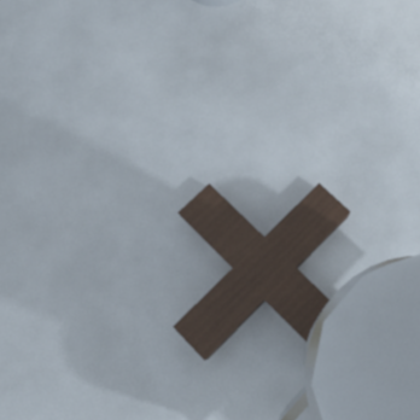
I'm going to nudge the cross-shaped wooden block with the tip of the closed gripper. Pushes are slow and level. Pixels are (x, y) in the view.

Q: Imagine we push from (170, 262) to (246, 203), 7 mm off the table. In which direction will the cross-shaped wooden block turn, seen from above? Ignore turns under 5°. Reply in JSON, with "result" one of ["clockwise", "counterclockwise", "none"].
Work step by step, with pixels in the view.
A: In the view, it goes mostly right.
The center of mass is at (264, 269).
The push's line passes above the center of mass.
Pushing right, above the center of mass, turns it clockwise.
Answer: {"result": "clockwise"}
